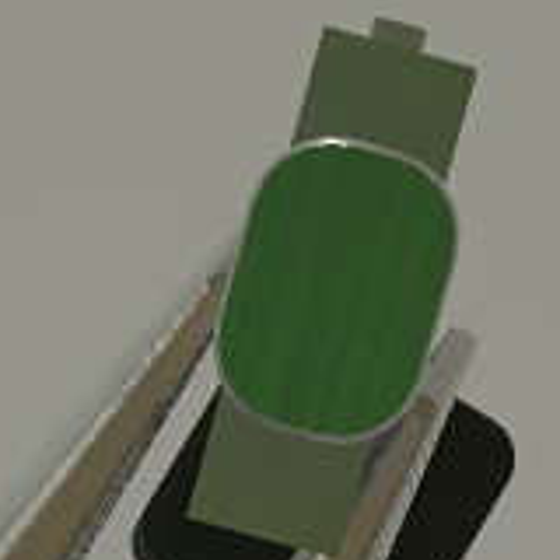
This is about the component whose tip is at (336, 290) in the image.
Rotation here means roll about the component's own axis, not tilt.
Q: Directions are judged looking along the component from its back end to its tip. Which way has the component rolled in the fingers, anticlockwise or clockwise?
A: Clockwise

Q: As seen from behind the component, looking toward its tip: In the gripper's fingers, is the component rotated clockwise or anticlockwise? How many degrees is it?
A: Clockwise, 16 degrees
